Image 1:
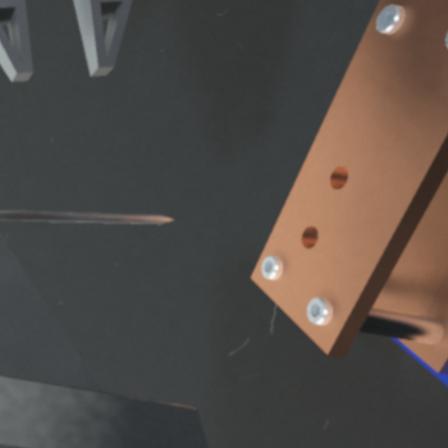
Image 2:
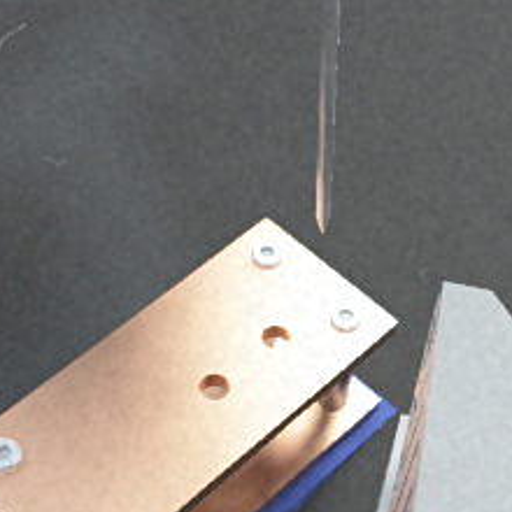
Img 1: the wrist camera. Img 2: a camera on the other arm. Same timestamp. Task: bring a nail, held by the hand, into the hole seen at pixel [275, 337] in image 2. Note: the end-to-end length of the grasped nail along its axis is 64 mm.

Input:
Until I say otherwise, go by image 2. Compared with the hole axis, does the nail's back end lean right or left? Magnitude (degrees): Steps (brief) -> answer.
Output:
Leading end at (322, 232)
30 mm back along its center line: (330, 25)
If it were straight, that would be at (343, 54)
The difference has a component of 16.1 px left
At about 9.08 px/mm, that's 16.1 / 9.08 = 1.8 mm
Its back end leans asin(1.8 / 30) = 3° that way, so its leading end points right
Answer: 3° left
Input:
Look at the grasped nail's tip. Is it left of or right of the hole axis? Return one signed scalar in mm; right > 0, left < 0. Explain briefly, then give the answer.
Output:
Leading end at (322, 232), hole at (275, 337)
Gap along the axis ≈ 25.0 mm
Pushed straight in, it lands at (309, 341)
Its miss has a component of 33.9 px right
Scale that way ≈ 6.85 px/mm
Offset = 33.9 / 6.85 = 4.9 mm
Answer: 4.9
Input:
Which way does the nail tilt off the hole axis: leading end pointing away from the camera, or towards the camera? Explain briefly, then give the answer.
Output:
If it were straight, the nail would be seen about 40° from end-on
It's seen about 50° from end-on
Its back end leans 50 - 40 = 10° away from the camera, so its leading end points towards the camera
Answer: Towards
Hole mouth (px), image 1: (309, 237)
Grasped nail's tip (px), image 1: (173, 219)
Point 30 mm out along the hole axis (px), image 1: (162, 209)
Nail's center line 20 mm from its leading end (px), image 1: (78, 217)
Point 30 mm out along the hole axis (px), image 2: (286, 200)
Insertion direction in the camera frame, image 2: [-0.12, 0.53, 0.84]
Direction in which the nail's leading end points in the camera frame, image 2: [-0.06, 0.67, 0.74]
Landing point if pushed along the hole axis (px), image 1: (291, 241)
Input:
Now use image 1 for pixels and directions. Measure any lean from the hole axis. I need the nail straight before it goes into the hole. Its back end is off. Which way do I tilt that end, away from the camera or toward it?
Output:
Away from the camera.
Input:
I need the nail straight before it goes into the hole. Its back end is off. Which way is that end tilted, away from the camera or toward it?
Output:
Toward the camera.
